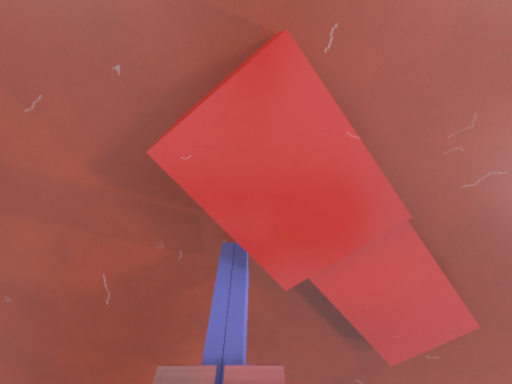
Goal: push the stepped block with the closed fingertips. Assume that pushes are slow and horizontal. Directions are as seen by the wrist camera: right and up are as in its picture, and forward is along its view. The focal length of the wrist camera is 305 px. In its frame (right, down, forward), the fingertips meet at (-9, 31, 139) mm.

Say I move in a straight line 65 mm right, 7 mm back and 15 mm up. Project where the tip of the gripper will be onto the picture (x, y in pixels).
(386, 231)

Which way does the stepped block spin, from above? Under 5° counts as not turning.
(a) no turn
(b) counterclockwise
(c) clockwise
b
